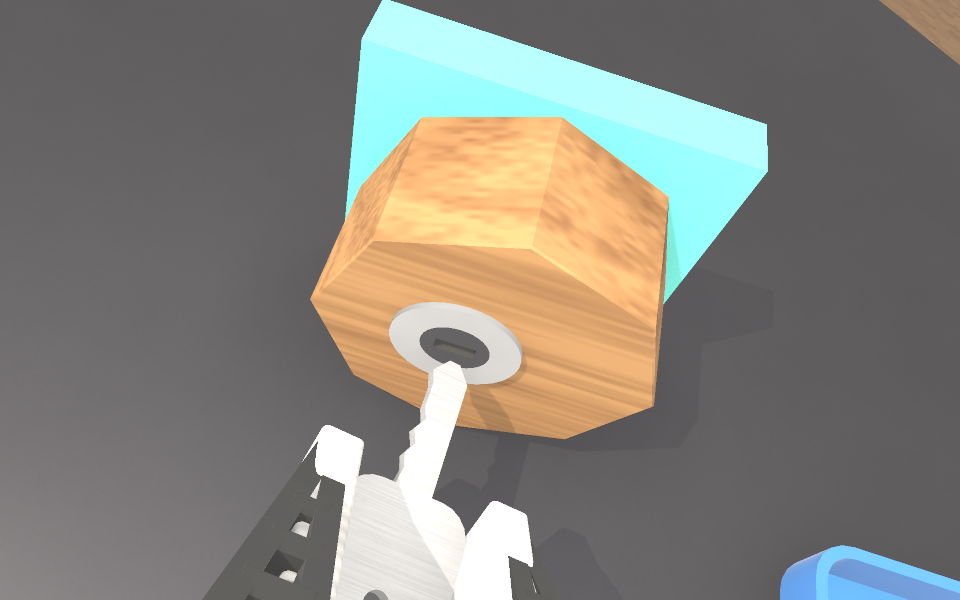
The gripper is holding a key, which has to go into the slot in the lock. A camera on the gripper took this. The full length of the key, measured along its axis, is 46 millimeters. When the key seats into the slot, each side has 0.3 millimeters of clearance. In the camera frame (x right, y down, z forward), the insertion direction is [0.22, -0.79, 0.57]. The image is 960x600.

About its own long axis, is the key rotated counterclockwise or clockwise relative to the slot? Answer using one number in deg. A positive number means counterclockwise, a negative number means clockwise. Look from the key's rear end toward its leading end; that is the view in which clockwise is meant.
-15

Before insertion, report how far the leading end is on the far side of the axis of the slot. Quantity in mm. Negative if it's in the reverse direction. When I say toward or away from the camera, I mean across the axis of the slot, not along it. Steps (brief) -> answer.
Leading end at (452, 365), slot at (454, 348)
Gap along the axis ≈ 2.6 mm
Pushed straight in, it lands at (455, 353)
Its miss has a component of 4.5 px away from the camera
Scale that way ≈ 2.86 px/mm
Offset = 4.5 / 2.86 = 1.6 mm
Final answer: 1.6

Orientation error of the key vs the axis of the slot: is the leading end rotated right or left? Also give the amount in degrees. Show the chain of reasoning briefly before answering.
Leading end at (452, 365)
30 mm back along its center line: (397, 528)
If it were straight, that would be at (405, 529)
The difference has a component of 7.8 px left
At about 6.5 px/mm, that's 7.8 / 6.5 = 1.2 mm
Its rear end leans asin(1.2 / 30) = 2° that way, so its leading end points right
Final answer: right, 2 degrees
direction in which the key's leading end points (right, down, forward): [0.26, -0.79, 0.56]
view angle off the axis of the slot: 59 degrees
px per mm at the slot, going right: 5.6
